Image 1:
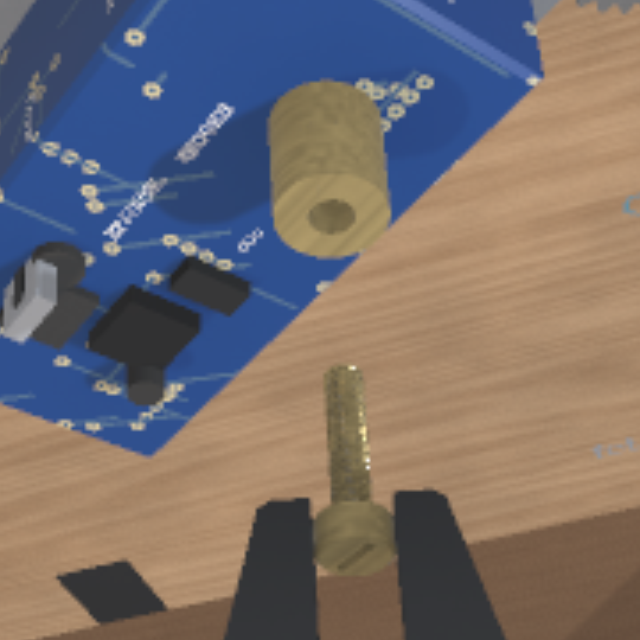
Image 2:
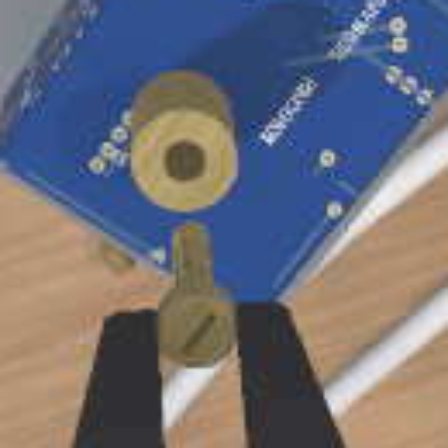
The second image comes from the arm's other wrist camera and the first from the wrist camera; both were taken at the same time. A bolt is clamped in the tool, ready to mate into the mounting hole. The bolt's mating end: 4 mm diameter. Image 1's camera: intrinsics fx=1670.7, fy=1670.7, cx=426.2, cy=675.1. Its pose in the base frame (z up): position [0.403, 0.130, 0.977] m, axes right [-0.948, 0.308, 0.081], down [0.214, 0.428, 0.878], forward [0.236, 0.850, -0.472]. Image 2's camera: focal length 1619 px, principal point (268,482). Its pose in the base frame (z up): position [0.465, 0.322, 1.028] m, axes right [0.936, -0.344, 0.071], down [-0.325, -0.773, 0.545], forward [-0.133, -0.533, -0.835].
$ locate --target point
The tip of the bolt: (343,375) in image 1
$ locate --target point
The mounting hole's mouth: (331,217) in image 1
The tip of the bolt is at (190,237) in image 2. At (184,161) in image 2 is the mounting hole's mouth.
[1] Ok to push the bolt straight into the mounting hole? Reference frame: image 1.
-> Yes. It's lined up and straight, so slide it straight in.
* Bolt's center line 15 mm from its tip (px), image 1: (351,501)
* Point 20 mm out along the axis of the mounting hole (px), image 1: (342,368)
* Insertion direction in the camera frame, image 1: [-0.08, -0.88, 0.47]
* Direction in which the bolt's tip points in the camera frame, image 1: [-0.08, -0.88, 0.48]
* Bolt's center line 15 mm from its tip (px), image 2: (195,304)
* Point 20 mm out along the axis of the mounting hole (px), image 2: (189,234)
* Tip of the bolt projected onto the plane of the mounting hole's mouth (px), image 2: (184,161)
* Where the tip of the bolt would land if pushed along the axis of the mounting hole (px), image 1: (331,217)
